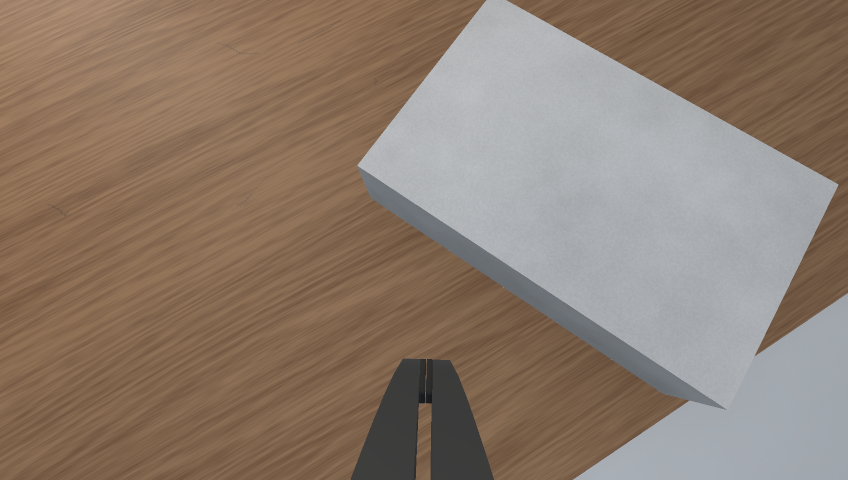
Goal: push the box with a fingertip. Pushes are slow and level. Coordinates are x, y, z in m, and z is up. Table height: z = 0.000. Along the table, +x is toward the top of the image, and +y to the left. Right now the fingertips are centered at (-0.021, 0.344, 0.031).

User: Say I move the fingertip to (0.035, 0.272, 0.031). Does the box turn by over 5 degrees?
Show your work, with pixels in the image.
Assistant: The push goes from (426, 363) to (627, 199).
In the image, it goes mostly right.
The center of mass is at (577, 192). Projected to the push's height, it's at (590, 179).
The push's line passes below the center of mass.
Pushing right, below the center of mass, turns it counterclockwise.
Answer: Yes
